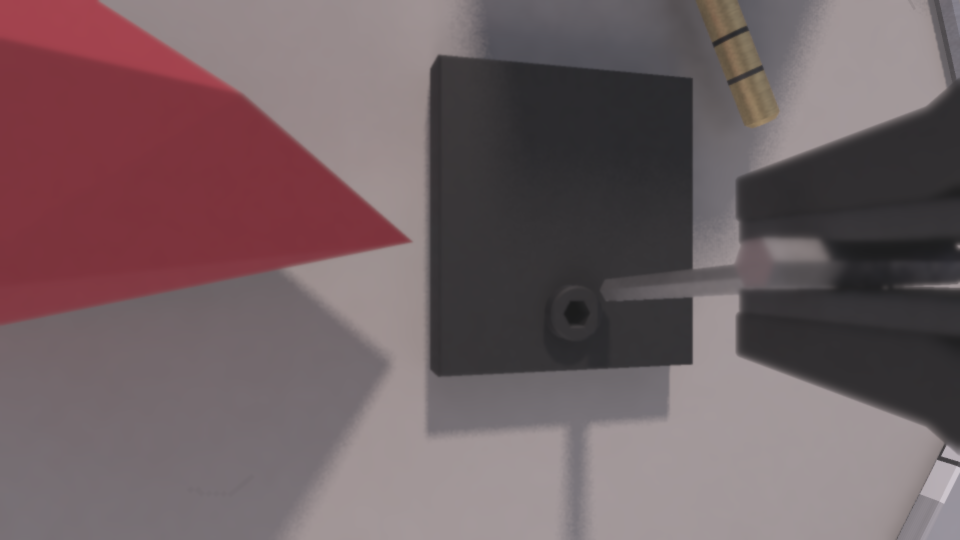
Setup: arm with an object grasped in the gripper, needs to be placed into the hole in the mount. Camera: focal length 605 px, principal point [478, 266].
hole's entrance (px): [577, 313]
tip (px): [609, 290]
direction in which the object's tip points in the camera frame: [-0.31, 0.08, 0.95]
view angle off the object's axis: 31°
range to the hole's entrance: 10.0 cm
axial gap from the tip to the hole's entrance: 0.3 mm
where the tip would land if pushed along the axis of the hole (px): [608, 290]
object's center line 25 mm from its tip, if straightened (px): [703, 297]
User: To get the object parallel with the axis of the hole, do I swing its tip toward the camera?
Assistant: no
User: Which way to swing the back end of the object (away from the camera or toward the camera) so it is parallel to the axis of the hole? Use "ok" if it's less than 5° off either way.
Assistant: ok
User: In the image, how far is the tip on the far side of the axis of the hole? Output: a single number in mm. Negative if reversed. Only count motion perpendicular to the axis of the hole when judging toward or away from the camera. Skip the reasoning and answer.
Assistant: 5.0
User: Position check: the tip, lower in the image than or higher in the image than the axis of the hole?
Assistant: higher
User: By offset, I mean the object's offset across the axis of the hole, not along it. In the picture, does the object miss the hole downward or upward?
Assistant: It misses upward in the picture.
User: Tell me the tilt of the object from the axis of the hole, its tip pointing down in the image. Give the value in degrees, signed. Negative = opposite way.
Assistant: 5
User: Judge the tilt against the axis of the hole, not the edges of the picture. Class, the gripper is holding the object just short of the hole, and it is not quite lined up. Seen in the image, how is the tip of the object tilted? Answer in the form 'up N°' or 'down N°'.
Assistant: down 5°
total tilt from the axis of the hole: 6°
